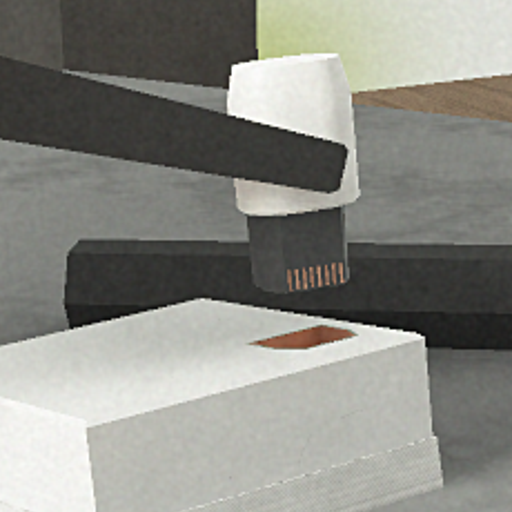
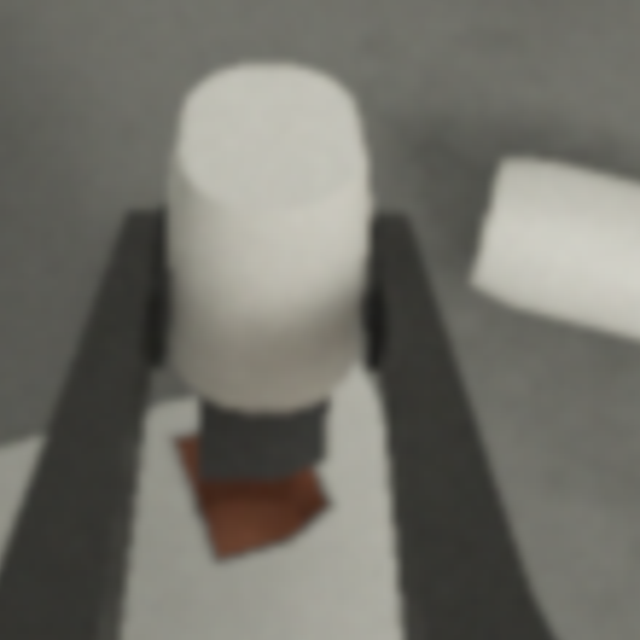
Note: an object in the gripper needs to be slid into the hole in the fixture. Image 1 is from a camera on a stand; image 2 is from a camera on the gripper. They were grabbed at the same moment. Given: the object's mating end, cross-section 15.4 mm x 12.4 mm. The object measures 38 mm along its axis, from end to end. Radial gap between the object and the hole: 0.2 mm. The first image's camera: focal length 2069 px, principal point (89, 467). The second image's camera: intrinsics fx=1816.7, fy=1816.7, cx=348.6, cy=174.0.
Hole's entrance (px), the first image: (307, 338)
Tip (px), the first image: (305, 283)
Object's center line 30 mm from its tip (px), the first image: (290, 110)
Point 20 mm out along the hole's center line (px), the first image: (297, 225)
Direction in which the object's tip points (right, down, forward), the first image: [0.12, 0.96, 0.26]
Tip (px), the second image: (263, 418)
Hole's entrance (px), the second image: (253, 480)
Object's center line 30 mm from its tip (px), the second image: (268, 205)
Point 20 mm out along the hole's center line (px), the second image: (254, 355)
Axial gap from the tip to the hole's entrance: 9.9 mm
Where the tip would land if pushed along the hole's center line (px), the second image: (263, 478)
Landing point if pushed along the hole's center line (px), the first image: (310, 339)
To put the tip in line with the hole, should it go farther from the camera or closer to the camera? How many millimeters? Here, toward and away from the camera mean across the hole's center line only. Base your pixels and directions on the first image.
Farther, 0.8 mm
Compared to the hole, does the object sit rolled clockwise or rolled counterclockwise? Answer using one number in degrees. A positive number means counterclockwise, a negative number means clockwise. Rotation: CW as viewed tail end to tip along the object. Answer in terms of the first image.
-20
